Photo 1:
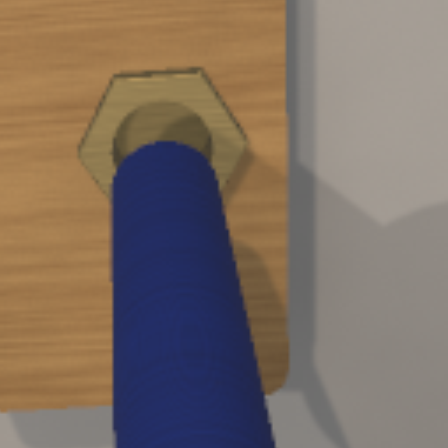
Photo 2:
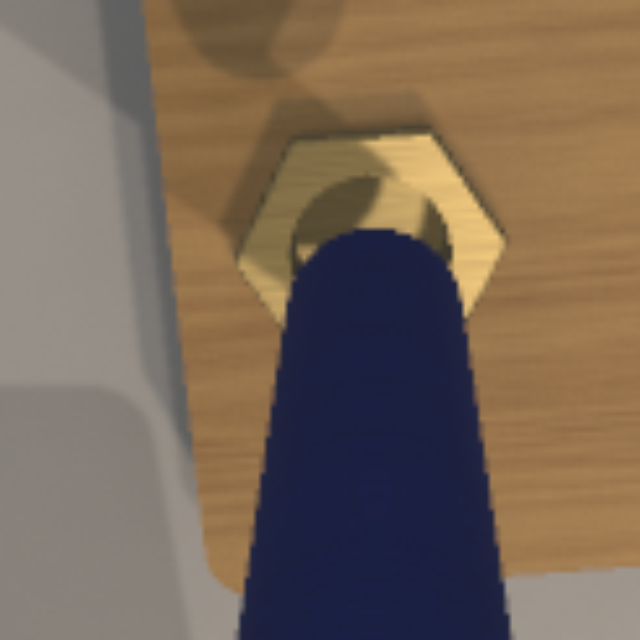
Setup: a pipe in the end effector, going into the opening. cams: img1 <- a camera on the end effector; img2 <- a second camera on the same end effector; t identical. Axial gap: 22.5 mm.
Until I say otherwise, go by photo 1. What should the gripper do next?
It's lined up and straight, so push it straight in.
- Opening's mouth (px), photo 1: (162, 150)
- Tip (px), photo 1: (164, 192)
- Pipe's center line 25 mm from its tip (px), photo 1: (171, 249)
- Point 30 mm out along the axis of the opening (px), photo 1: (165, 209)
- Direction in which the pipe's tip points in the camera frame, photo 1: [0.01, -0.51, 0.86]
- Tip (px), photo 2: (374, 313)
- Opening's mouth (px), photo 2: (370, 254)
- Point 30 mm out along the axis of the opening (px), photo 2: (376, 334)
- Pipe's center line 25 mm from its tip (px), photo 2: (374, 394)
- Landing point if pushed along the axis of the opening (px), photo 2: (370, 255)
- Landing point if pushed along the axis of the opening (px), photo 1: (162, 149)
